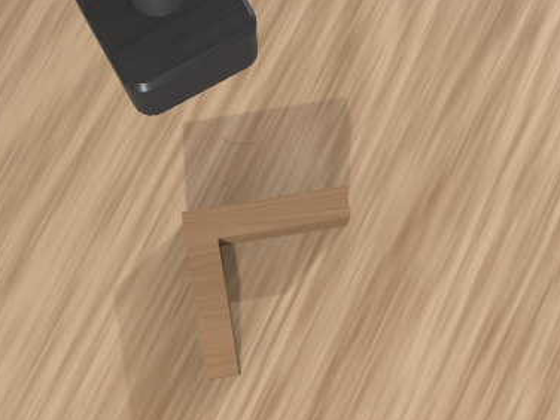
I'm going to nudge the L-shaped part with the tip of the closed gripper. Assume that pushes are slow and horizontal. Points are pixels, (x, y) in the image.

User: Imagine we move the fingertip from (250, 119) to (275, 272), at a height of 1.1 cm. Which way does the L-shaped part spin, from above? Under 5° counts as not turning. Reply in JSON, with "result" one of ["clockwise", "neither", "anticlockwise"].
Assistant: {"result": "clockwise"}
